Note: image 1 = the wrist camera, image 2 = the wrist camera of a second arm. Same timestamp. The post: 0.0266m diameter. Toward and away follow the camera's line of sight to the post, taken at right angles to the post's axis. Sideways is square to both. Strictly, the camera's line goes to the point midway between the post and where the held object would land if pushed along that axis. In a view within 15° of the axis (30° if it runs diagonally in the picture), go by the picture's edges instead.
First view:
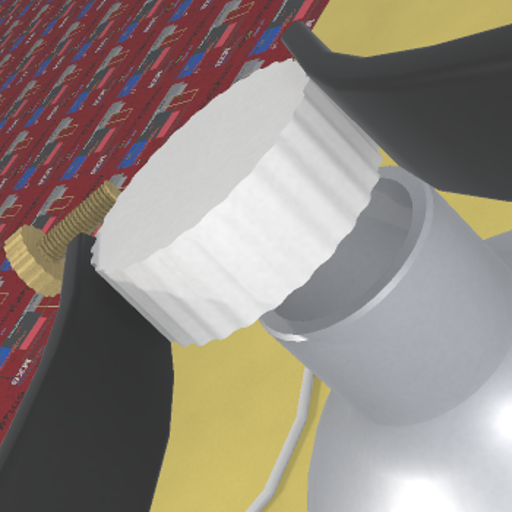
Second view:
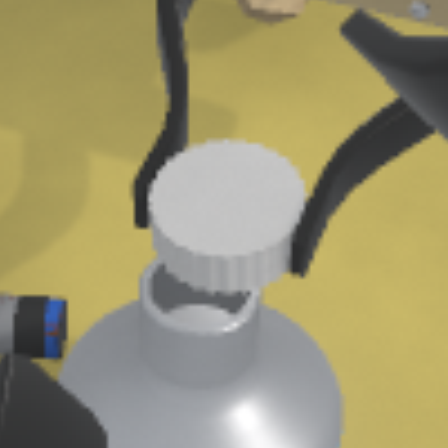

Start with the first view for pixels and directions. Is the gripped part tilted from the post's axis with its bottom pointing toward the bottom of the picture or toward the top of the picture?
down

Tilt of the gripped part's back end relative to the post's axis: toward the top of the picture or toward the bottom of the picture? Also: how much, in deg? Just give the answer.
up, 2°

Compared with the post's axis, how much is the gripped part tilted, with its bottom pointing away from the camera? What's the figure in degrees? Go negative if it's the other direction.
-7

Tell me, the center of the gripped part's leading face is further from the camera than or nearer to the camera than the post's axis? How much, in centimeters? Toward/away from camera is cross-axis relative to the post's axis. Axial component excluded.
nearer, 0.60 cm

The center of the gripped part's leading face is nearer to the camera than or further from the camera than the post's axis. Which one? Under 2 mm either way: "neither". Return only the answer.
nearer
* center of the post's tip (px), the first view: (336,247)
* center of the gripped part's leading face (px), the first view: (266,234)
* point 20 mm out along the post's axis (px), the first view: (228,141)
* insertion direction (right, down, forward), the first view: [0.69, 0.64, 0.33]
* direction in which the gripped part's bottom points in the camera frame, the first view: [0.69, 0.69, 0.21]
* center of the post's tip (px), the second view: (199,286)
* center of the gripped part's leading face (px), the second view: (227,233)
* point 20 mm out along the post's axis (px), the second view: (201,219)
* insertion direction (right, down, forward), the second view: [0.04, 0.74, 0.67]
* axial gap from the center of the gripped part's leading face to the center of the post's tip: 1.14 cm
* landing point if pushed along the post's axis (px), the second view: (226,270)
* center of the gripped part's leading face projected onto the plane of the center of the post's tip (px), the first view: (329,294)

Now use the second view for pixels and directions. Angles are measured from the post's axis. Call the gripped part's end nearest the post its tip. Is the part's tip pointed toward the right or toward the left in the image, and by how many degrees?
Toward the right, 3°

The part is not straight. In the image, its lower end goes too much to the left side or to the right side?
right
